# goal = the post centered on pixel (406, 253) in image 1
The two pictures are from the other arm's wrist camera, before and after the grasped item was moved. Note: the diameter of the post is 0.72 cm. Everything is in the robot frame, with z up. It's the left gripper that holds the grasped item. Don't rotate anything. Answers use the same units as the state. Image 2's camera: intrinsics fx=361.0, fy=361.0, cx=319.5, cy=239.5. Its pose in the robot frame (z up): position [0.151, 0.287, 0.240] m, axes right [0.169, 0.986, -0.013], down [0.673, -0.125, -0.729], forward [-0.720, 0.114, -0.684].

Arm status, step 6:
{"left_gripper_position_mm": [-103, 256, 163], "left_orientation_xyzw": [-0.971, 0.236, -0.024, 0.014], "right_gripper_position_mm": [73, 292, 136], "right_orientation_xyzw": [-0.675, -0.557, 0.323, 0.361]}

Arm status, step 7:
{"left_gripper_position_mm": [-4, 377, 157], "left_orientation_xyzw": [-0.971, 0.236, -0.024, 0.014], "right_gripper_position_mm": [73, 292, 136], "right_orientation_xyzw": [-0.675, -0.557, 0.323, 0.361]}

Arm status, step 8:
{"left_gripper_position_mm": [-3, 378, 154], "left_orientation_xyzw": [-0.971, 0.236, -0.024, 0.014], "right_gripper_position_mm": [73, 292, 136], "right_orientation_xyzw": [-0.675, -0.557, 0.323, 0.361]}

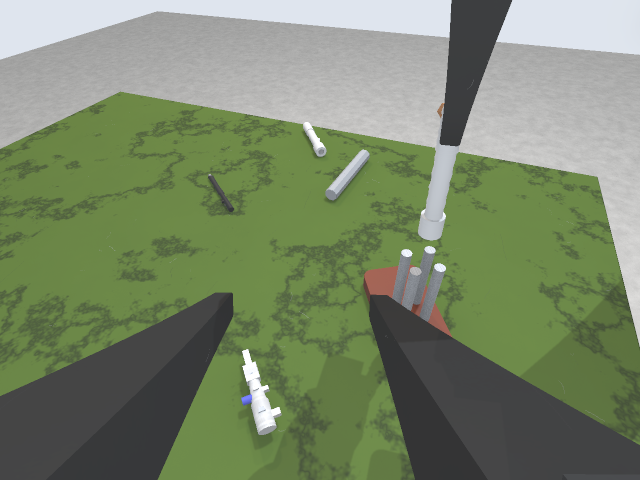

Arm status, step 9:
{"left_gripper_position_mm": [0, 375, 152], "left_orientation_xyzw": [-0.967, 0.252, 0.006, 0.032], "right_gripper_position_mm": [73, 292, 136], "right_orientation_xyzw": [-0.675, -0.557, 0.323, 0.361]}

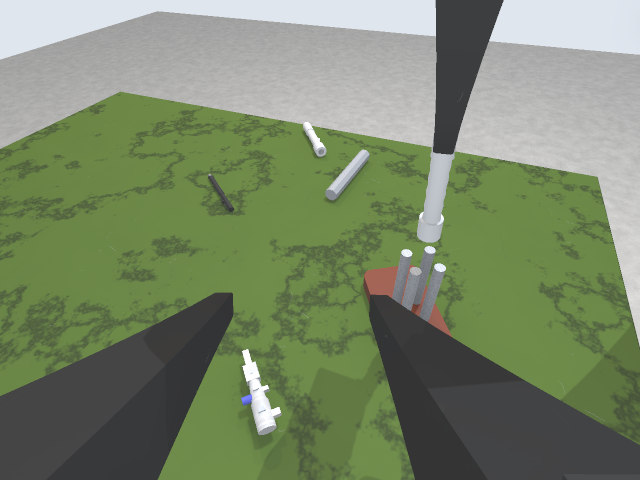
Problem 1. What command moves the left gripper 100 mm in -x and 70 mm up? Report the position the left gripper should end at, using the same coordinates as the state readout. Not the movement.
[-100, 375, 222]
